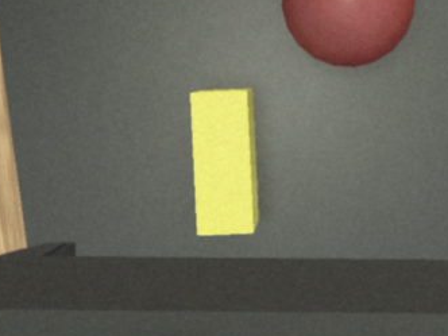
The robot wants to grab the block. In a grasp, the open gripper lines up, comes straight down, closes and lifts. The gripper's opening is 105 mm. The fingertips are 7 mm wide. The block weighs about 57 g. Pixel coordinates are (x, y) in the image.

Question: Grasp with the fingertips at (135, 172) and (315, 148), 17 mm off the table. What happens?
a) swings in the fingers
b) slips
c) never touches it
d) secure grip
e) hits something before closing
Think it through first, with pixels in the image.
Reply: Way in: clear.
The fingers overlap it by 8 mm from their tips.
Width at the pads: 31 mm
Once gripped, the pads press on it about 5° from head-on.
Weight: about 57 g
Center of mass: (226, 159), 1 mm horizontally from the middle of where it's gripped
The pads can hold that.
Answer: d
